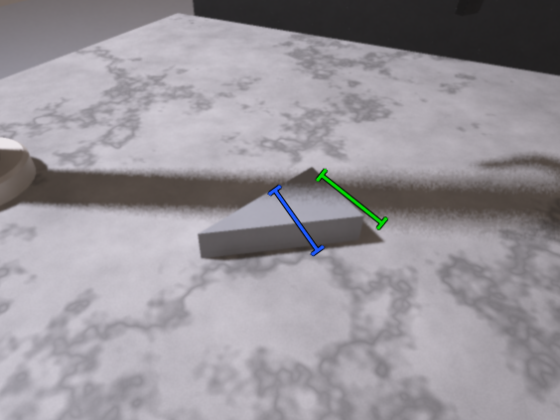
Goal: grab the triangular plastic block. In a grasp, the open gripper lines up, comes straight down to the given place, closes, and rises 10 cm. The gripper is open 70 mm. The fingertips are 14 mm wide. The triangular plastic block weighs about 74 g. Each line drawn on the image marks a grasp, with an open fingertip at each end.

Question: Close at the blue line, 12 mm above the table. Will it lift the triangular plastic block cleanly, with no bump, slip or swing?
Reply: Yes.
